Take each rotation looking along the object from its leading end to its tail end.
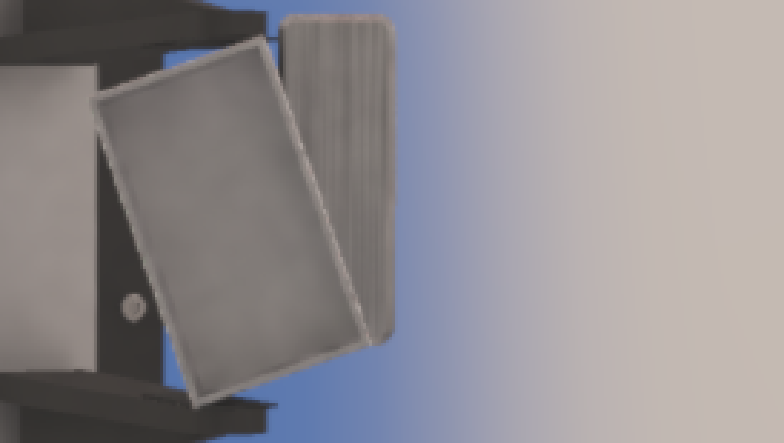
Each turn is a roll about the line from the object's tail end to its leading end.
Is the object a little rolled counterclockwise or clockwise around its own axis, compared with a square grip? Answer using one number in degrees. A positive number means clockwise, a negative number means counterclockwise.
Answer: -19
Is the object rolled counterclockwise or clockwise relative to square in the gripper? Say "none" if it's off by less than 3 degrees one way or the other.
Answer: Counterclockwise
